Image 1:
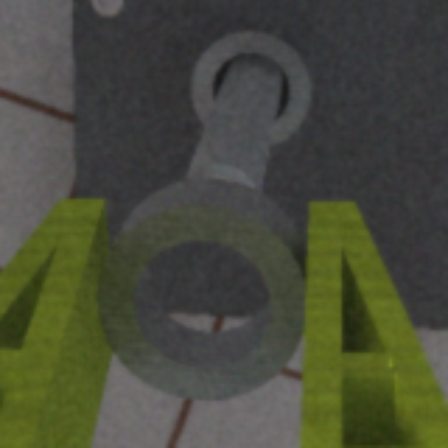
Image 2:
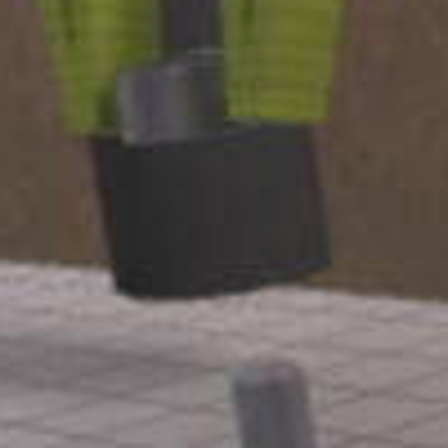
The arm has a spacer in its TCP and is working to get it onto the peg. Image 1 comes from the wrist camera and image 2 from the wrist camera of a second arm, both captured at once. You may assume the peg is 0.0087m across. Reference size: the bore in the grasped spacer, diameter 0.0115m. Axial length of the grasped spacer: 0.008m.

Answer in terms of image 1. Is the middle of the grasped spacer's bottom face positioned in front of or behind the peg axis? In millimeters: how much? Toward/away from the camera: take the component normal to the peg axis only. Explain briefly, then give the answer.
Image 1: leading end at (211, 272), peg at (218, 204)
Image 2: leading end at (197, 128), peg at (265, 365)
Let g be the gap along the axis, d the offset away from image 1's camera, and s the offset to the right in image 1
s ≈ 1.1 mm
In image 1 it looks 6.0 mm out along the axis: 0.33 g + 0.94 d - 0.01 s = 6.0
In image 2 it looks 27.8 mm out along the axis: 0.98 g + 0.14 d + 0.15 s = 27.8
Solving: g = 28.7 mm, d = -3.7 mm
Answer: In front, 3.7 mm
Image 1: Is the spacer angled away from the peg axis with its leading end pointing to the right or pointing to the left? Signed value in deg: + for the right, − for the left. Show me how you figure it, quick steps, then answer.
Leading end at (211, 272)
10 mm back along its center line: (200, 314)
If it were straight, that would be at (199, 316)
The difference has a component of 0.2 px to the right
At about 12.22 px/mm, that's 0.2 / 12.22 = 0.0 mm
Its tail end leans asin(0.0 / 10) = 0° that way
Answer: 0
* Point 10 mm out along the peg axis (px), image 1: (209, 234)
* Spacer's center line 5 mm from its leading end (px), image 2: (190, 86)
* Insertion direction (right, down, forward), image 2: [0.16, 0.99, 0.03]
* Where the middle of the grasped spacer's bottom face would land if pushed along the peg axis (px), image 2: (235, 371)
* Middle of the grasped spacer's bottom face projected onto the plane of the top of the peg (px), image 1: (236, 176)
